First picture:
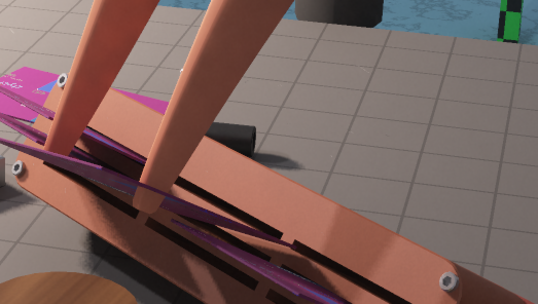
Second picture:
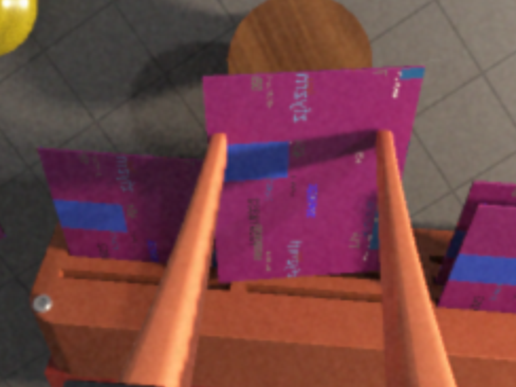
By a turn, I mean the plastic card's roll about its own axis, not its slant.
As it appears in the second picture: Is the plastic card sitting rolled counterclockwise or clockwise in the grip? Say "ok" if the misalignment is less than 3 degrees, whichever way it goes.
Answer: Counterclockwise
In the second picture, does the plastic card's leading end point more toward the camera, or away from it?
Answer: Away
